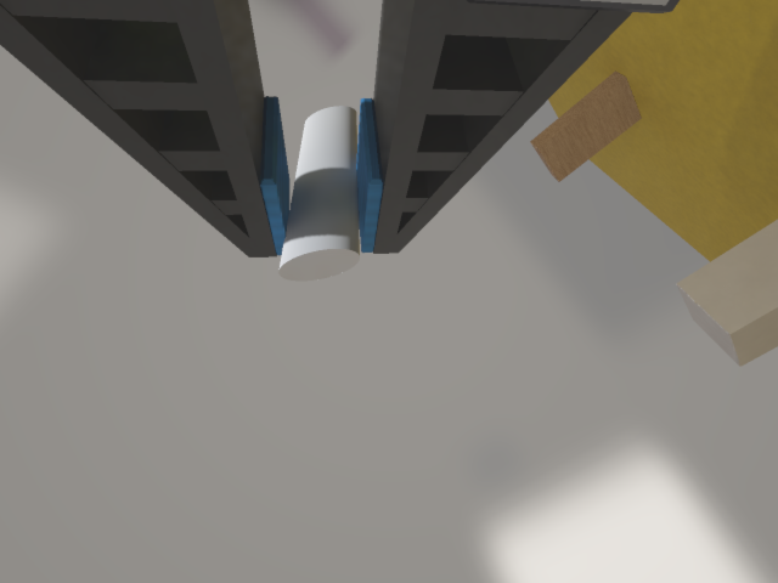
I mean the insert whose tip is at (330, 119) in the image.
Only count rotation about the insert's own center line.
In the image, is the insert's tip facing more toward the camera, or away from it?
Away
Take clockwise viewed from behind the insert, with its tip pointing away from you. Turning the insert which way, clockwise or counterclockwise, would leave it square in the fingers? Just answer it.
Clockwise
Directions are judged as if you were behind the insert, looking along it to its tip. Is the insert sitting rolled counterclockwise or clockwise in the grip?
Counterclockwise
